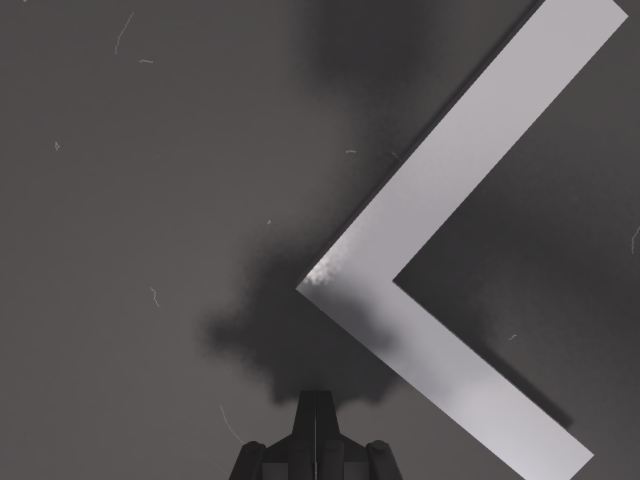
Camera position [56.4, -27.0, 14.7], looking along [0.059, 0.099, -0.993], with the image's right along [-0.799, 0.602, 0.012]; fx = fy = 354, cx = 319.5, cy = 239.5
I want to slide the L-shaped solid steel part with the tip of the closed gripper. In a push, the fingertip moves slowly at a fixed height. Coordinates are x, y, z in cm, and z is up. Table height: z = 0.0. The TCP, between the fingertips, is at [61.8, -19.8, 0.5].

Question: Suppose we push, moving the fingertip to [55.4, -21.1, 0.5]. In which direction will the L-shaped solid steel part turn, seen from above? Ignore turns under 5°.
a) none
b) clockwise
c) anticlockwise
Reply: a

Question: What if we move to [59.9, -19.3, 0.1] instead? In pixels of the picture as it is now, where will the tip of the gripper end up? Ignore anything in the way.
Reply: [358, 388]
